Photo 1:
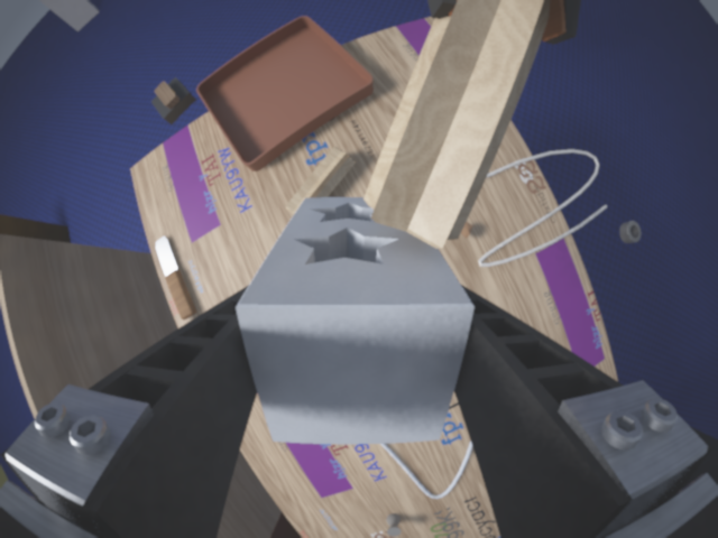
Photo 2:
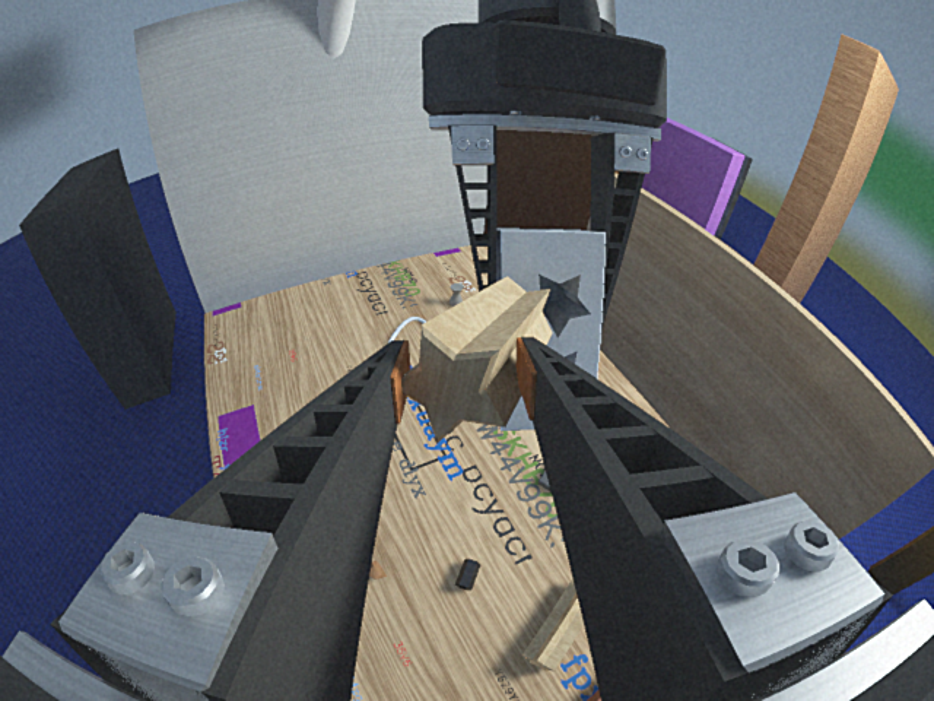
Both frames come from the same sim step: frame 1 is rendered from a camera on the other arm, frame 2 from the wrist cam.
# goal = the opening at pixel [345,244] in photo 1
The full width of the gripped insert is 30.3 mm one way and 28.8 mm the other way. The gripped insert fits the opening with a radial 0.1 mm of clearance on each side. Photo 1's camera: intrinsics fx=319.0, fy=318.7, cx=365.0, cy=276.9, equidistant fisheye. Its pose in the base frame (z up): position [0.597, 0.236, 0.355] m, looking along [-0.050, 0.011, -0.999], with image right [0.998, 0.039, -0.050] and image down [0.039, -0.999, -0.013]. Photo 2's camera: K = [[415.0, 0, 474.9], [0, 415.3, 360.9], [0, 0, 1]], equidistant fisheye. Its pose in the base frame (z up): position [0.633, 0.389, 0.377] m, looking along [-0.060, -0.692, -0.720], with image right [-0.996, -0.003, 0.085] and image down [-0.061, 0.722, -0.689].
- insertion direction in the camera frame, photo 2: [-0.04, -0.33, 0.94]
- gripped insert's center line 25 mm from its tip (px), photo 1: (443, 142)
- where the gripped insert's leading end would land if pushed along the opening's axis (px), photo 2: (520, 308)
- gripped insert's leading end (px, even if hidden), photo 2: (521, 311)
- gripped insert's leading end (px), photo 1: (408, 225)
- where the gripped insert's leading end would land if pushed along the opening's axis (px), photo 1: (407, 242)
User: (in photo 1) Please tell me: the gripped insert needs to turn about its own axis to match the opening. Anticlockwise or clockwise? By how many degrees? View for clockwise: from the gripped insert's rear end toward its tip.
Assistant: 14° anticlockwise
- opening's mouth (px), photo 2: (559, 303)
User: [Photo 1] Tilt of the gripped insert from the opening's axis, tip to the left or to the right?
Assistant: left
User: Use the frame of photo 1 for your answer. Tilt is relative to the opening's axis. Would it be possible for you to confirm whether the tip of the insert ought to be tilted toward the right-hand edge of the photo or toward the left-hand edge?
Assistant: It ought to be tilted toward the right-hand edge.
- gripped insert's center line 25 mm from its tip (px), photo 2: (508, 324)
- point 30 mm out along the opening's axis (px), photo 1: (345, 134)
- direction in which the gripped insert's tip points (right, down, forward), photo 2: [0.29, -0.32, 0.90]
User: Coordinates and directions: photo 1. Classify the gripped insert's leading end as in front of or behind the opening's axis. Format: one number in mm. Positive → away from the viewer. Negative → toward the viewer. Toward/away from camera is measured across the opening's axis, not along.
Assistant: 3.4
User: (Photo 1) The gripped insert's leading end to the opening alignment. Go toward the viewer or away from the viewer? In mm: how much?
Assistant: 3.4 mm toward
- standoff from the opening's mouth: 5.1 mm
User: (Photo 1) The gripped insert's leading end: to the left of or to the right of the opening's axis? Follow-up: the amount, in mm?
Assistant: 17.3 mm right
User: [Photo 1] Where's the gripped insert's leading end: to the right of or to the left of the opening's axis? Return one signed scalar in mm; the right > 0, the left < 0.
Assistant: 17.3
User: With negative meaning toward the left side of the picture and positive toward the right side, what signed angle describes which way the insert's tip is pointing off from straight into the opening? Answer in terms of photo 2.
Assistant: +19°
